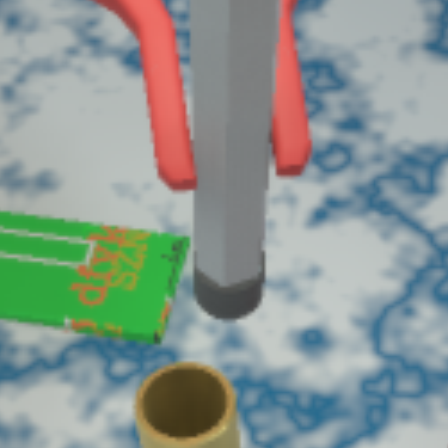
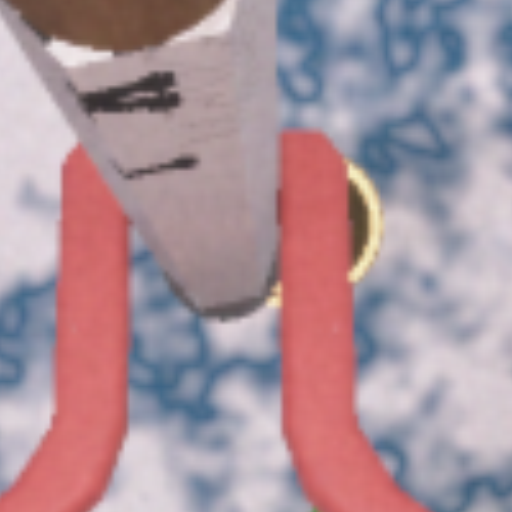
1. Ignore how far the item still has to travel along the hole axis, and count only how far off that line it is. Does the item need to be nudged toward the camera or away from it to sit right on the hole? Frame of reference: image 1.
Toward it
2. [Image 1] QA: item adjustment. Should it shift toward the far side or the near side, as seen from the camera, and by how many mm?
Near side, 3.3 mm
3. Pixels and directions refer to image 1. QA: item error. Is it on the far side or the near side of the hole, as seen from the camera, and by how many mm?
Far side, 3.3 mm
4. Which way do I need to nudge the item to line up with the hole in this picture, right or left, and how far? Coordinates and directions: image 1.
Left, 7.8 mm
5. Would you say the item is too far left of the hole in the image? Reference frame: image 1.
No
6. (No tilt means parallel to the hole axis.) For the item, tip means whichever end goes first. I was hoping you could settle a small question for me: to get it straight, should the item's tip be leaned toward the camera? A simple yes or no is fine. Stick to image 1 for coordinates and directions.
Yes
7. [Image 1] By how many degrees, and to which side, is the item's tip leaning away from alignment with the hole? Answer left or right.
3.1 degrees, left
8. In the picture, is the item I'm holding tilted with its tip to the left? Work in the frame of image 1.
Yes
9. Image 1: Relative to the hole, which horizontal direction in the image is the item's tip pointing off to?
Left
